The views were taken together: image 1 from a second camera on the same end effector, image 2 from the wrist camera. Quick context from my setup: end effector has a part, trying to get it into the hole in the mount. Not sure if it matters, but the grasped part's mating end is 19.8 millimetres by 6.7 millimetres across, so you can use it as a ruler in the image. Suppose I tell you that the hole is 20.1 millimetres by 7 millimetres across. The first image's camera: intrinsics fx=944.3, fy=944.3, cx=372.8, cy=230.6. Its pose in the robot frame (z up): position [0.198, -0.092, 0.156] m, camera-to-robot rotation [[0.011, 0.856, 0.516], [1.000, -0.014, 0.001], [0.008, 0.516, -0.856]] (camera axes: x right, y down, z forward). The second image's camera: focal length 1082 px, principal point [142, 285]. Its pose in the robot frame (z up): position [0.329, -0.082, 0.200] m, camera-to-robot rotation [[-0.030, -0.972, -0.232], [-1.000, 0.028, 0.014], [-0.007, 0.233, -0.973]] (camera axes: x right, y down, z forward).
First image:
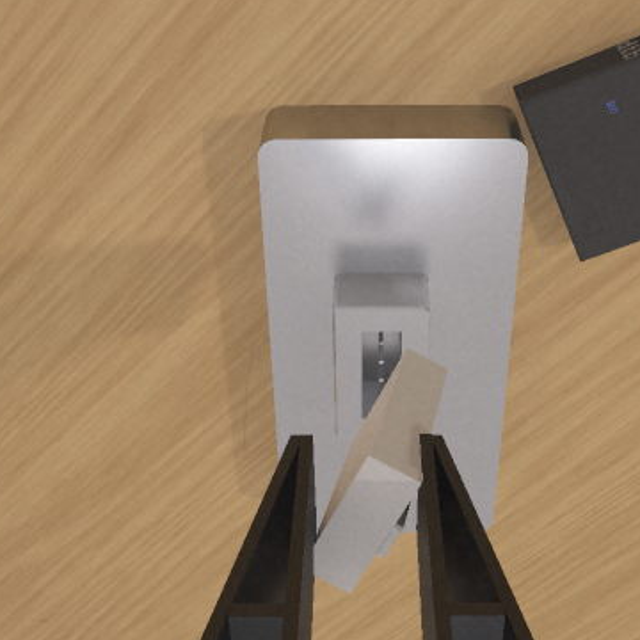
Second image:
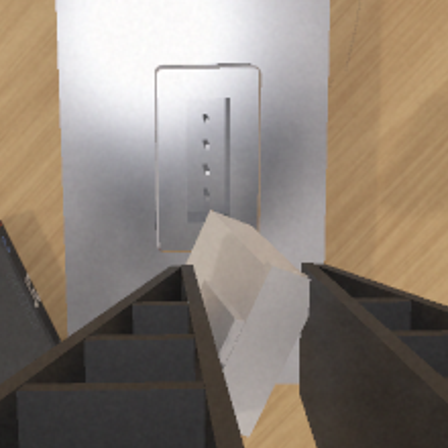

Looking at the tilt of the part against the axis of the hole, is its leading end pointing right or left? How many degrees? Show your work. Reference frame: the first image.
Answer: Leading end at [398, 405]
20 mm back along its center line: [370, 491]
If it were straight, that would be at [403, 508]
The difference has a component of 32.6 px left
At about 7.62 px/mm, that's 32.6 / 7.62 = 4.3 mm
Its tail end leans asin(4.3 / 20) = 12° that way, so its leading end points right
So: right, 12 degrees
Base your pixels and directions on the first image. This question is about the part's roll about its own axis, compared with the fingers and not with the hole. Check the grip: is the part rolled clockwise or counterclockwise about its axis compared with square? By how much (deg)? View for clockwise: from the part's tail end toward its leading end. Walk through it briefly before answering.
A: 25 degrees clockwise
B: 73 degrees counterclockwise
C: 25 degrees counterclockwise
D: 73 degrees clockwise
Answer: Across its leading end, its midline runs from [379, 395] to [418, 416]
Square in the fingers, that would run from [377, 403] to [421, 408]
So it's rolled about 25° clockwise
So: A
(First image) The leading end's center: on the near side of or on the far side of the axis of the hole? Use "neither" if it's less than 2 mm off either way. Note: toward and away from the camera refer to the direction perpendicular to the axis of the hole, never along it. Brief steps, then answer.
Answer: Leading end at [398, 405], hole at [381, 376]
Gap along the axis ≈ 23.6 mm
Pushed straight in, it lands at [394, 312]
Its miss has a component of 63.6 px to the near side
Scale that way ≈ 4.53 px/mm
Offset = 63.6 / 4.53 = 14.0 mm
So: near side
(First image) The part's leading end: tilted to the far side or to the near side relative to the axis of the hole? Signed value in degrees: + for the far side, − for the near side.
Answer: 7
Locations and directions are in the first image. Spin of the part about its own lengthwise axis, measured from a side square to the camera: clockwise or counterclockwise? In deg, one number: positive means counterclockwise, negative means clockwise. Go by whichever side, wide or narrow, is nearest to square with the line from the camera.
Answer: -10
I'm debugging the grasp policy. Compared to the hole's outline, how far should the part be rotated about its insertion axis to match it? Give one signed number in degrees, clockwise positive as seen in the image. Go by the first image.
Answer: -24°
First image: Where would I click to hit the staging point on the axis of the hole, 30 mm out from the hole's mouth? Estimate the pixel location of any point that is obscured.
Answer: [384, 504]
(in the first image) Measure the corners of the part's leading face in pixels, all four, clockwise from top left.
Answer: [407, 346], [448, 368], [391, 461], [352, 441]
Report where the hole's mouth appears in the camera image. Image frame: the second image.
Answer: [208, 161]
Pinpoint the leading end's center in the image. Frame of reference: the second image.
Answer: [201, 279]
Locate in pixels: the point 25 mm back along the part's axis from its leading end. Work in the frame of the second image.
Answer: [255, 347]
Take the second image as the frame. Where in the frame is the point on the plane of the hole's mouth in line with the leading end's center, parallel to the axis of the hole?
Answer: [195, 247]
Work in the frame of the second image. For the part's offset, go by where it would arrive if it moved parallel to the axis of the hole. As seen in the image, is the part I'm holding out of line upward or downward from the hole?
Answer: downward
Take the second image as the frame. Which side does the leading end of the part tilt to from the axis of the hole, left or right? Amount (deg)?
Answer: left, 13 degrees
